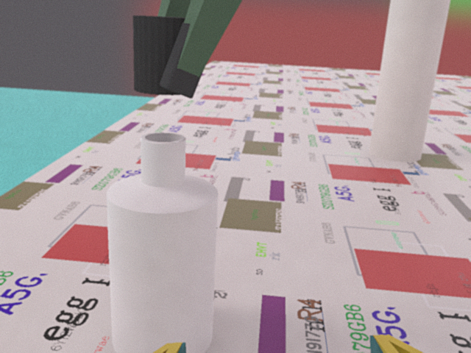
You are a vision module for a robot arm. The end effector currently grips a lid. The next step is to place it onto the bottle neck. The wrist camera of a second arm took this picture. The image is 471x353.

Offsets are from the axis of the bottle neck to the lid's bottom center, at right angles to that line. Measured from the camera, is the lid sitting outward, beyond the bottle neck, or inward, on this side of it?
Outward
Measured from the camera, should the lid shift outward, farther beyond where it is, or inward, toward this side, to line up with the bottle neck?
Inward
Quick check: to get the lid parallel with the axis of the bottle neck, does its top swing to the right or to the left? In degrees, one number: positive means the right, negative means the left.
0
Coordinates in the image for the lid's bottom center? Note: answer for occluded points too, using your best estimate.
(165, 90)
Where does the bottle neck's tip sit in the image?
(163, 137)
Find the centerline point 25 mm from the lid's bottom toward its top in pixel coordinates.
(165, 22)
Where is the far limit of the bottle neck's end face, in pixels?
(163, 131)
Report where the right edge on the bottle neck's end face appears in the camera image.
(185, 137)
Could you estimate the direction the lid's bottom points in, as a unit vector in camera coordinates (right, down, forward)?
[-0.05, 0.95, 0.31]
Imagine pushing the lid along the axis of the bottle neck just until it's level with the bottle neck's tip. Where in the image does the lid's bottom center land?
(164, 135)
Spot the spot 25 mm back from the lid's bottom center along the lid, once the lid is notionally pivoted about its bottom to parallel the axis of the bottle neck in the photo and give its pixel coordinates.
(165, 22)
